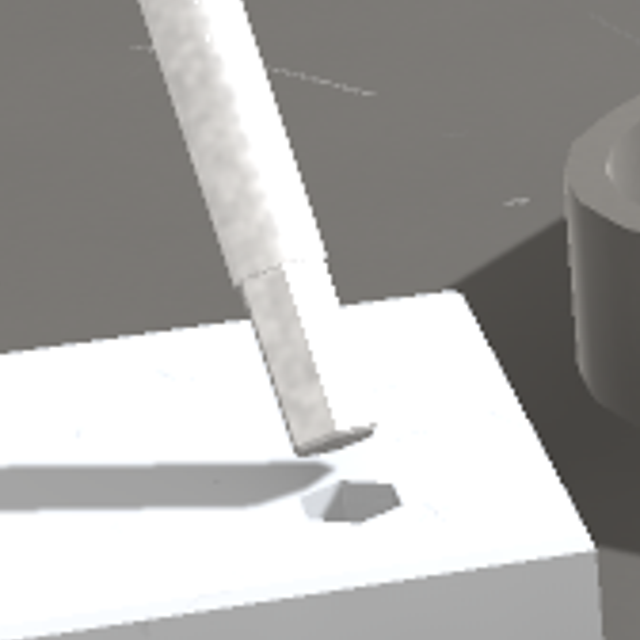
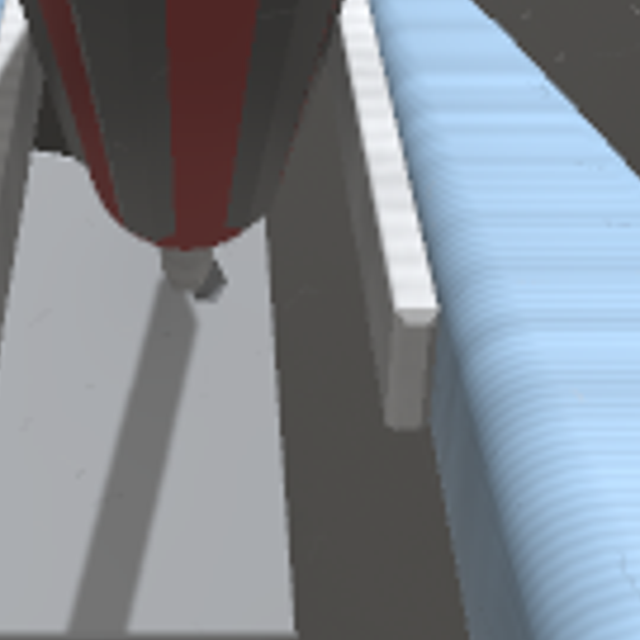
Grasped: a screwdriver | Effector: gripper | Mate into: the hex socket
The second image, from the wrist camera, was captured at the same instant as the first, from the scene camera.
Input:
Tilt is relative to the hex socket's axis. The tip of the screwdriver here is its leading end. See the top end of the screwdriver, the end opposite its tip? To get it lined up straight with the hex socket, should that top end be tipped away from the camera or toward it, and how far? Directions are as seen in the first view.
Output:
Toward the camera, 33 degrees.
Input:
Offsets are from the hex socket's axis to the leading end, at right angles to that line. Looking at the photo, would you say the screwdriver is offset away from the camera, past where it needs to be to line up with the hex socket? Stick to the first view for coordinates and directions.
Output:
Yes
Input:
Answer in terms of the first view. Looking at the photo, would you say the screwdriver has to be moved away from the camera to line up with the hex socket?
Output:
No
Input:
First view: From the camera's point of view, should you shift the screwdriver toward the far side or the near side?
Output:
The near side
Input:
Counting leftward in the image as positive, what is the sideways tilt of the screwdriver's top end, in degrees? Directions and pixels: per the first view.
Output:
12°
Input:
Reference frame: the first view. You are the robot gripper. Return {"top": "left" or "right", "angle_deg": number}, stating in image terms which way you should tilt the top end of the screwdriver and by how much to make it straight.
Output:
{"top": "right", "angle_deg": 12}
